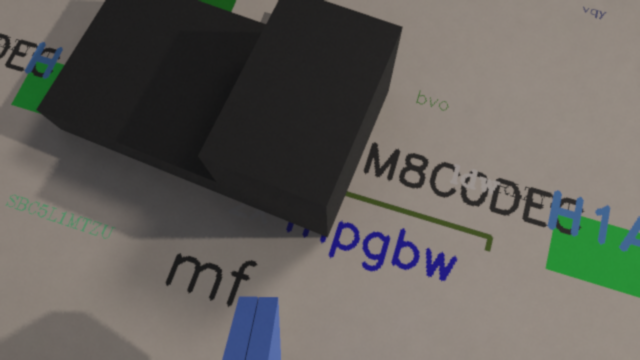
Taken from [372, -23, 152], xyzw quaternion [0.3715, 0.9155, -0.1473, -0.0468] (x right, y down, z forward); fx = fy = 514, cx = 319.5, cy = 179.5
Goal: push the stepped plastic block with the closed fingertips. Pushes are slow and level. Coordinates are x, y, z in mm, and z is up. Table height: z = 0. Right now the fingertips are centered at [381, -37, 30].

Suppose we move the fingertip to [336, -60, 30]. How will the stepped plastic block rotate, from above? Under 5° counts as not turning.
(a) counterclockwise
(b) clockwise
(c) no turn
a

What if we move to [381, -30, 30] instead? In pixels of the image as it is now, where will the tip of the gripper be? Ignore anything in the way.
[281, 349]

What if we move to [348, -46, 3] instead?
[334, 225]

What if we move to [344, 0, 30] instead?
[492, 327]

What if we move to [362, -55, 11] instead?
[278, 230]

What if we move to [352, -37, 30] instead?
[350, 239]
